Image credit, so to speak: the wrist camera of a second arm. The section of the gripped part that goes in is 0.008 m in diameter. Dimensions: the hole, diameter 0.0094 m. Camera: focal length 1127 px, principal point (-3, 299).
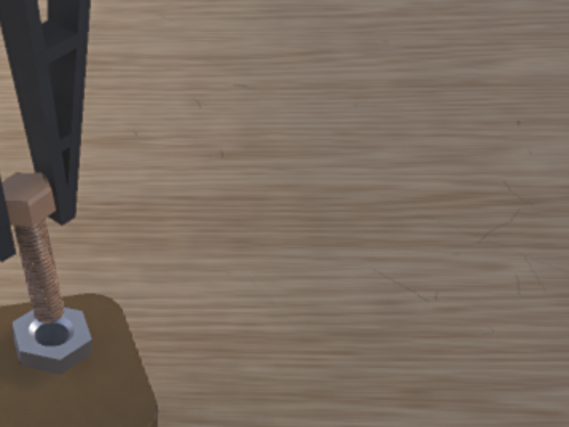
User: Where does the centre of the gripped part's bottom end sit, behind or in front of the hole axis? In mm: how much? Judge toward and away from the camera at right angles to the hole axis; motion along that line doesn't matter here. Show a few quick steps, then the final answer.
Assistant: Bottom at (49, 313), hole at (51, 330)
Gap along the axis ≈ 12.2 mm
Pushed straight in, it lands at (50, 347)
Its miss has a component of 17.1 px toward the viewer
Scale that way ≈ 2.66 px/mm
Offset = 17.1 / 2.66 = 6.4 mm
So: In front, 6.4 mm
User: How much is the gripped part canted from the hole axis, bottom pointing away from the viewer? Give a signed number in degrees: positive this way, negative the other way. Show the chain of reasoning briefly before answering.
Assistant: If it were straight, the gripped part would be seen about 47° from end-on
It's seen about 49° from end-on
Its top leans 49 - 47 = 2° away from the viewer, so its bottom points toward the viewer
So: -2
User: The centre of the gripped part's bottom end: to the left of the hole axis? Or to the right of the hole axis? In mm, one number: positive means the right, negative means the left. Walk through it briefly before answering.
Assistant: Bottom at (49, 313), hole at (51, 330)
Gap along the axis ≈ 12.2 mm
Pushed straight in, it lands at (50, 347)
Its miss has a component of 1.5 px to the left
Scale that way ≈ 3.82 px/mm
Offset = 1.5 / 3.82 = 0.4 mm
So: -0.4
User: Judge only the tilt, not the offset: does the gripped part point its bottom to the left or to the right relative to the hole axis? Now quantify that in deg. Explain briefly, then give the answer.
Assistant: Bottom at (49, 313)
30 mm back along its center line: (28, 219)
If it were straight, that would be at (45, 220)
The difference has a component of 16.8 px to the left
At about 4.25 px/mm, that's 16.8 / 4.25 = 4.0 mm
Its top leans asin(4.0 / 30) = 8° that way, so its bottom points to the right
So: Right, 8°
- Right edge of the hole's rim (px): (69, 330)
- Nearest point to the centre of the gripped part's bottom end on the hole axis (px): (50, 296)
